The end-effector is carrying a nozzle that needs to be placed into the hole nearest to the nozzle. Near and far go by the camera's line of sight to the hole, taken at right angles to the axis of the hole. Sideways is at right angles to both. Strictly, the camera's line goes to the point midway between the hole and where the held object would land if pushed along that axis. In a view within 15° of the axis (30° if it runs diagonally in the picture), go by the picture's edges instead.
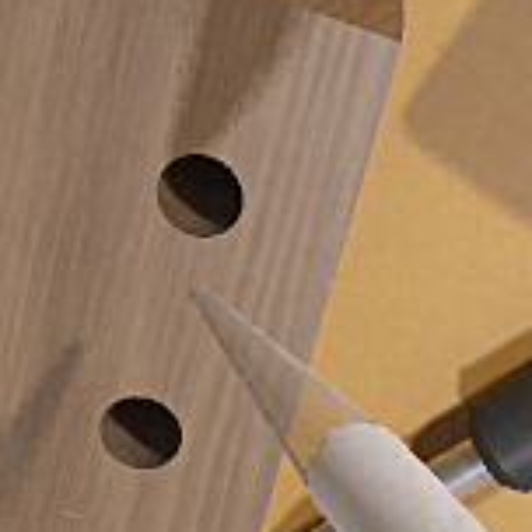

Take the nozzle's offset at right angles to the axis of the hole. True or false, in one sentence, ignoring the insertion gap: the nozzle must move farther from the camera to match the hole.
False, it must not move farther from the camera.
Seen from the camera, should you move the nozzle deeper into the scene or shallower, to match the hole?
Shallower
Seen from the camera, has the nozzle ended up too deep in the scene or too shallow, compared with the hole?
Too deep
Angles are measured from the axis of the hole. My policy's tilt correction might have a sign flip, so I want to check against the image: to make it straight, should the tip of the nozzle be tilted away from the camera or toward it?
The tip should be tilted toward the camera.
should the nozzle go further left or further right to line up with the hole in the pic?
further left
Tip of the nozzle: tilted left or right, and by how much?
Left by 20°
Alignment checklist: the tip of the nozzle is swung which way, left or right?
left
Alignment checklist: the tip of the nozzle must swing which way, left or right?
right
